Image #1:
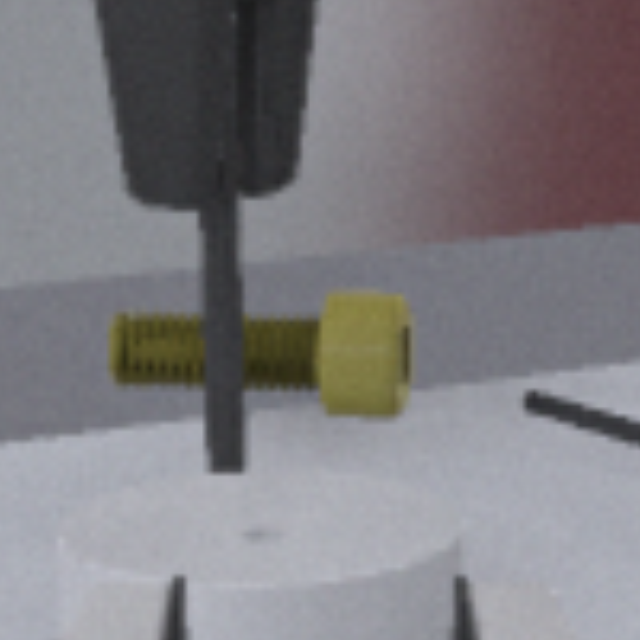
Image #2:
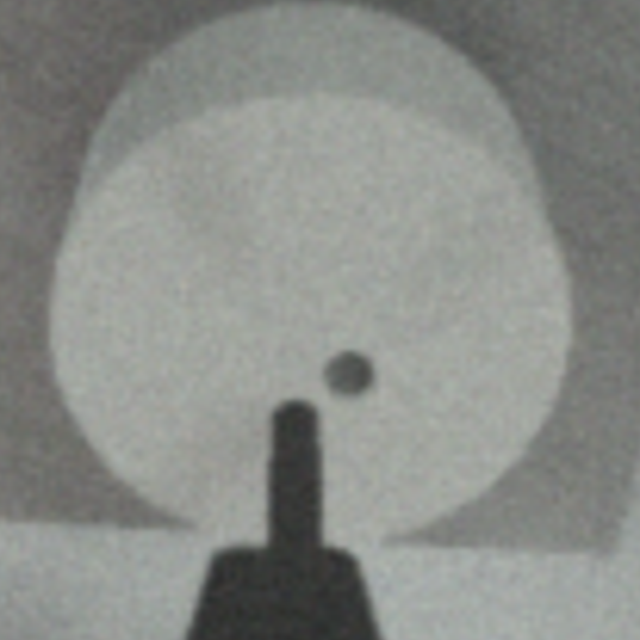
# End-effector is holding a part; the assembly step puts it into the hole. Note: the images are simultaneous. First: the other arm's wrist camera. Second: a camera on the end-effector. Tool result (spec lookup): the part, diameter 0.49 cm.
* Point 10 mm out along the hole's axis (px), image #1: [263, 456]
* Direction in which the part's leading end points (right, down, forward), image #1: [0.02, 0.96, 0.28]
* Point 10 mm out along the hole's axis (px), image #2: [352, 428]
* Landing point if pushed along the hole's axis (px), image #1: [228, 528]
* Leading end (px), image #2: [295, 421]
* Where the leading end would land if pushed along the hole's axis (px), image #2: [295, 381]
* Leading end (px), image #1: [226, 469]
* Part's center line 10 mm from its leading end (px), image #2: [295, 478]

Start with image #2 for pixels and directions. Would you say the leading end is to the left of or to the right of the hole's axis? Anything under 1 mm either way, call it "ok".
Left
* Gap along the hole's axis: 7.7 mm
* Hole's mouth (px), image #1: [265, 534]
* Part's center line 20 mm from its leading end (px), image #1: [222, 311]

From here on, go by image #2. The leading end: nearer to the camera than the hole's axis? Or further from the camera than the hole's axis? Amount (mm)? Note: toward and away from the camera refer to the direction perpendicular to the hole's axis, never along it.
0.4 mm further

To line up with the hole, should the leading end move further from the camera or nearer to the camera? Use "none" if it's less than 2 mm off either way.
none
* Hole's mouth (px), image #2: [349, 376]
